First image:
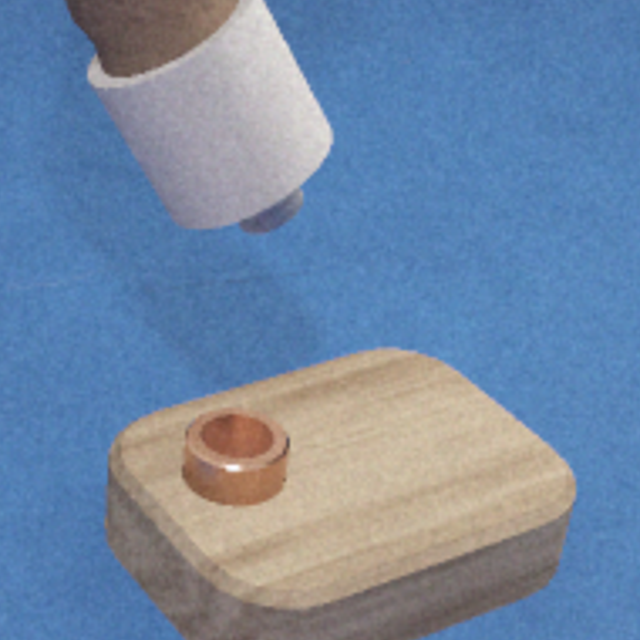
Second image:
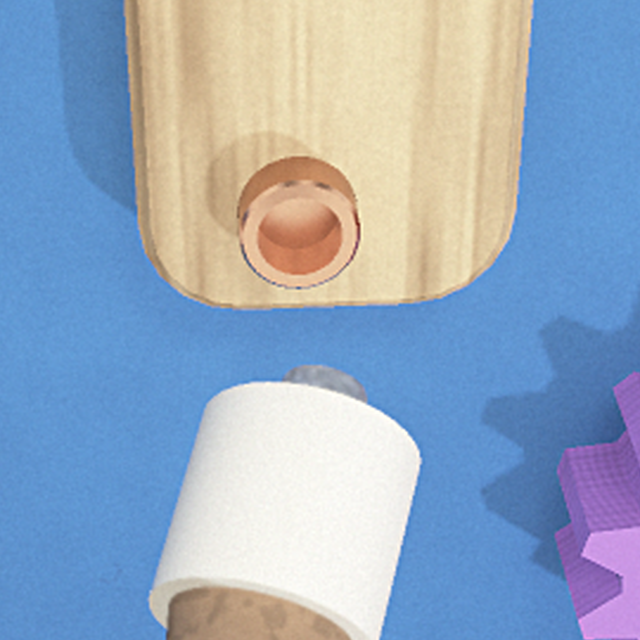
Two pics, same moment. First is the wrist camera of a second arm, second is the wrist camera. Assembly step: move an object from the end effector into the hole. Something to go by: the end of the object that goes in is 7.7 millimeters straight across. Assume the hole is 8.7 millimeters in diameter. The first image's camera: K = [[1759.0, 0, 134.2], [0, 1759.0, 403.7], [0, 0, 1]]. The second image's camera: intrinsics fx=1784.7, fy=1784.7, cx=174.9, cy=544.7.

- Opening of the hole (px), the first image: [237, 436]
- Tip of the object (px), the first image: [273, 213]
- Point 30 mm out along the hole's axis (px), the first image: [261, 212]
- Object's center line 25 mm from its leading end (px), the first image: [163, 19]
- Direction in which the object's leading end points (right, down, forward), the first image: [0.48, 0.73, 0.49]
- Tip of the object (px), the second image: [325, 387]
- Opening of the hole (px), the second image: [299, 237]
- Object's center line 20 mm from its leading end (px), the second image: [271, 590]
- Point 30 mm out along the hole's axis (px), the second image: [318, 398]
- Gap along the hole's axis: 30 mm
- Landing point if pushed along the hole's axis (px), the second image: [306, 227]
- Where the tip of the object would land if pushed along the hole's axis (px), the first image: [248, 436]
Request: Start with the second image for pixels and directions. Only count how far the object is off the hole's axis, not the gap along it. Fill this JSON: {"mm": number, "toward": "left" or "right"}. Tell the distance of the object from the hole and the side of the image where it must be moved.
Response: {"mm": 1, "toward": "left"}
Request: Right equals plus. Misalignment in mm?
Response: 1 mm
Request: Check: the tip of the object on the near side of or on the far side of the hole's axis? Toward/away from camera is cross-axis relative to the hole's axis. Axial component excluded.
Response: Near side
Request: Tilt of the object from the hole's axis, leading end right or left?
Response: Right
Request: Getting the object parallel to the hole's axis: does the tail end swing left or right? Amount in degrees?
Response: Right, 18.7°
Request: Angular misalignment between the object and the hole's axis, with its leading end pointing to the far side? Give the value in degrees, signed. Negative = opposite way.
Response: -26.0
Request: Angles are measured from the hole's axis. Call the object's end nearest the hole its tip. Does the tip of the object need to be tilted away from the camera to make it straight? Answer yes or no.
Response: yes
